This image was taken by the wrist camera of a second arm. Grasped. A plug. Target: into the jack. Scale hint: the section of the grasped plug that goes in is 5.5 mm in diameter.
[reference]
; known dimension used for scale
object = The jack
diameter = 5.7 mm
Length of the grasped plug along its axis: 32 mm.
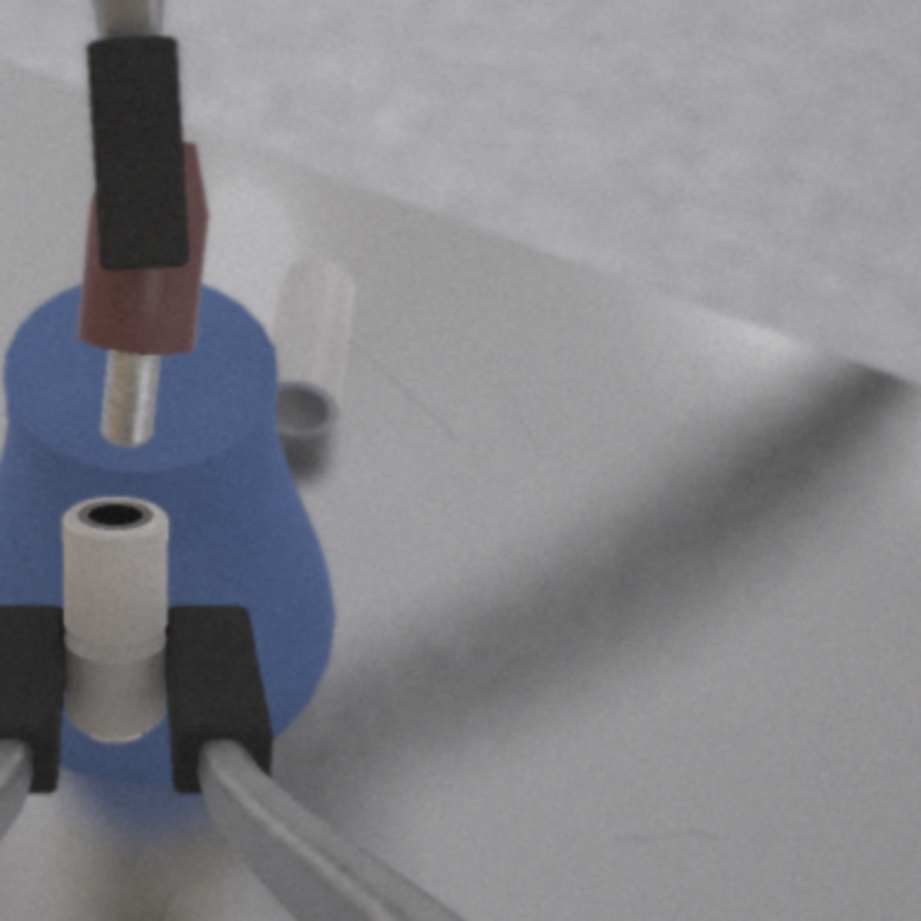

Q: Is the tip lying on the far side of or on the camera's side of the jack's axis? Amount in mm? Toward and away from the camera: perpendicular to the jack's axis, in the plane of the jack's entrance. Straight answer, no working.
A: far side, 4 mm
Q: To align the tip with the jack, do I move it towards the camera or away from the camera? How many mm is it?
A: towards, 4 mm
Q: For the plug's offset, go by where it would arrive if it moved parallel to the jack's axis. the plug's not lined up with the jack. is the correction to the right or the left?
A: to the left
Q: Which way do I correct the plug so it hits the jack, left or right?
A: left
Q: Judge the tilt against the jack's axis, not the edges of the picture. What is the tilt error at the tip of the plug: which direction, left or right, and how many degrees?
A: Left, 6°
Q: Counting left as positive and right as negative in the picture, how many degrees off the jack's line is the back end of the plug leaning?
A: -6°
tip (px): [125, 441]
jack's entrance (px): [115, 515]
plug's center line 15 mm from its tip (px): [139, 303]
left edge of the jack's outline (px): [87, 515]
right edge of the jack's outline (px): [142, 515]
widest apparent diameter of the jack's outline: 55 px
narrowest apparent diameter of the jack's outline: 21 px
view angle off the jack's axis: 67°
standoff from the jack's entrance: 6 mm
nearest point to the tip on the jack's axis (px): [115, 455]
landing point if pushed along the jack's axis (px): [125, 498]
